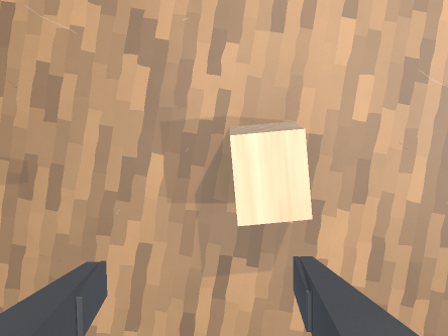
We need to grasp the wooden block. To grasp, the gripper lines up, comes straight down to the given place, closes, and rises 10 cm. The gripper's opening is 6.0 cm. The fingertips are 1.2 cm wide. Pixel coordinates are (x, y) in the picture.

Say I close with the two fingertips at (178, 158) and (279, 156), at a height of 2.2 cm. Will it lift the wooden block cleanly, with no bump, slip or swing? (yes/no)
no
